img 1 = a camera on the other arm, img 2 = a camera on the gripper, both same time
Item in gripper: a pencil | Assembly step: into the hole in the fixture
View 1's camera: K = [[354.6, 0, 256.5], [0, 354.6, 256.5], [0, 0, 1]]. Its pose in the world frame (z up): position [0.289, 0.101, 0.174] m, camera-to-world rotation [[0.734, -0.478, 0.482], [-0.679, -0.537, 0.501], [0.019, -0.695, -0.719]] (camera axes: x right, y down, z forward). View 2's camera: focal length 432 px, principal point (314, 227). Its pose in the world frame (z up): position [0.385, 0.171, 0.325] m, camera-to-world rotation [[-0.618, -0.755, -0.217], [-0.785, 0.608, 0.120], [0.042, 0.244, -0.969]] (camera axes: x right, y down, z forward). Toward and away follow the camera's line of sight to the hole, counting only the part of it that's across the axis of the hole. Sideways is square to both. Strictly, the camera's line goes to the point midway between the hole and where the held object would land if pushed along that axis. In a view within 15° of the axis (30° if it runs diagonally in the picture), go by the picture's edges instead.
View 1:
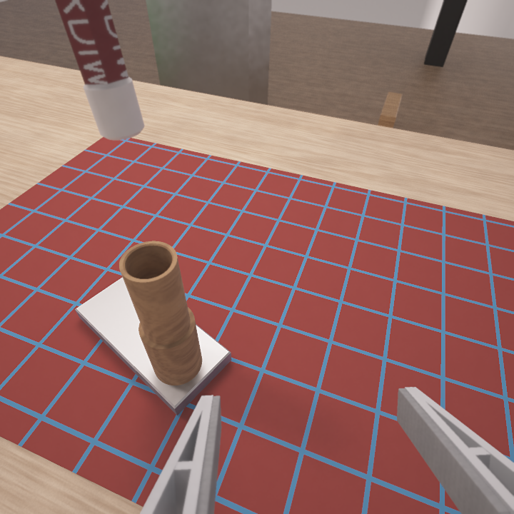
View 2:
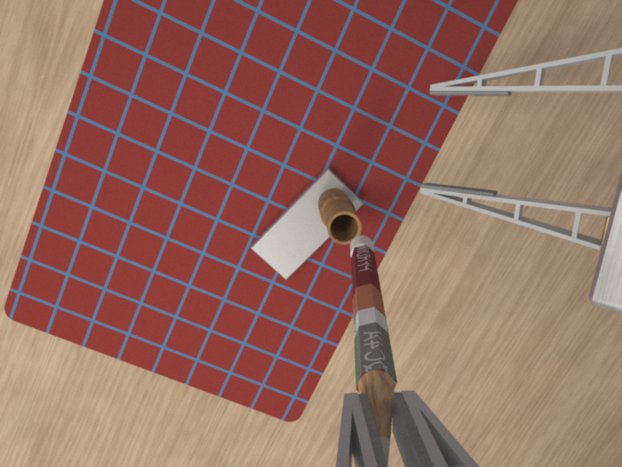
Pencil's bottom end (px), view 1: (123, 133)
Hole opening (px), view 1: (148, 260)
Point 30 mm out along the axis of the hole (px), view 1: (127, 188)
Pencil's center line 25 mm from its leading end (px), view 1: (84, 9)
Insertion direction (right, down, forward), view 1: [-0.02, 0.69, 0.72]
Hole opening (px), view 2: (344, 228)
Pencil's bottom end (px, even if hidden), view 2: (361, 245)
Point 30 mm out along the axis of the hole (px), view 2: (350, 242)
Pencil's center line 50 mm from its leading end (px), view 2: (366, 295)
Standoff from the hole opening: 48.1 mm
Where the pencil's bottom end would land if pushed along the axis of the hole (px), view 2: (349, 221)
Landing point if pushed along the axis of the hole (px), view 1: (158, 265)

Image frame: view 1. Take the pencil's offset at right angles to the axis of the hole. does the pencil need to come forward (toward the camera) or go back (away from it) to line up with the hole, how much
back, 3.8 mm

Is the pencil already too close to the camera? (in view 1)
Yes

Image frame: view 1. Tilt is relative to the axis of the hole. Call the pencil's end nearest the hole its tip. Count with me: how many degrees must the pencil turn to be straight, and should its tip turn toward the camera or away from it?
7 degrees, away from the camera.

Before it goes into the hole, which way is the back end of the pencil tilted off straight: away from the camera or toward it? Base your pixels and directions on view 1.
The back end is tilted 7° away from the camera.

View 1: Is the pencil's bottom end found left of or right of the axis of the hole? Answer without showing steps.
Right

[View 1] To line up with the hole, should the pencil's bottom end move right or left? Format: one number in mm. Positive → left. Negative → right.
2.8

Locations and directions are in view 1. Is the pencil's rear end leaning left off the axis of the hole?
Yes
